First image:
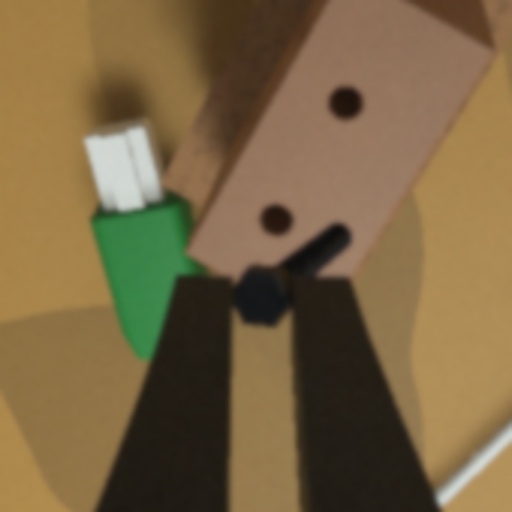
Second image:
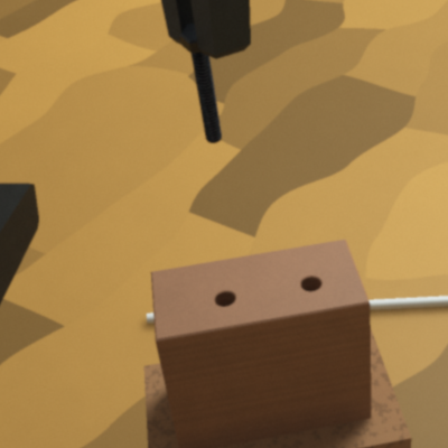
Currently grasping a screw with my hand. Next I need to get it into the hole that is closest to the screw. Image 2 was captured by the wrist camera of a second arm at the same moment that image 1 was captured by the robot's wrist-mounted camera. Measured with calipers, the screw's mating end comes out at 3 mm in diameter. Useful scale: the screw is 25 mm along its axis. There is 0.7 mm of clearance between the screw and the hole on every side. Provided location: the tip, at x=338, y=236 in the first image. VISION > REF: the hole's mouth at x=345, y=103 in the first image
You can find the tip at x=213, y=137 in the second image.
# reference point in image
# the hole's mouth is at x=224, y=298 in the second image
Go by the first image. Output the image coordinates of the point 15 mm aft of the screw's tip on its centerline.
x=294, y=271
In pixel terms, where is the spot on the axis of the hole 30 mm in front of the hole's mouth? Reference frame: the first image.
x=332, y=182
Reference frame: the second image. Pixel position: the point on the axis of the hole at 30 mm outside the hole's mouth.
x=206, y=177
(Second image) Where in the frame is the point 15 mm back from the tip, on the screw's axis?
x=203, y=76
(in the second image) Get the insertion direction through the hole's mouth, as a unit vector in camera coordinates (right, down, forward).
[0.07, 0.82, 0.57]
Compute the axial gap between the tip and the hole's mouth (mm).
37 mm
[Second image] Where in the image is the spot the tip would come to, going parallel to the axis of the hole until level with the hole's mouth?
x=234, y=288
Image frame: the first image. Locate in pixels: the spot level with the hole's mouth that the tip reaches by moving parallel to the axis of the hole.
x=353, y=128
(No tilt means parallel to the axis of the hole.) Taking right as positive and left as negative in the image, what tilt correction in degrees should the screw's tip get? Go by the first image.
-13°
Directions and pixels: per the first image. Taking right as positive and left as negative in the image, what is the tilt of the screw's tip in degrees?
13°
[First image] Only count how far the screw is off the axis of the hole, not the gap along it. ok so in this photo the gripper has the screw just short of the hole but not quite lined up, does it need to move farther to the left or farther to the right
farther to the left
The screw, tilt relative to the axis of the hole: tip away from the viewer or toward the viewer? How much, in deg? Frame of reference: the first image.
away, 7 degrees
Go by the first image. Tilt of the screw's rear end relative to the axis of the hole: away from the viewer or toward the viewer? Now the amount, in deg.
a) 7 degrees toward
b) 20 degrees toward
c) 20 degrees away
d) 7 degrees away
a
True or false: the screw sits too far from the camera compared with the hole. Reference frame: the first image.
True
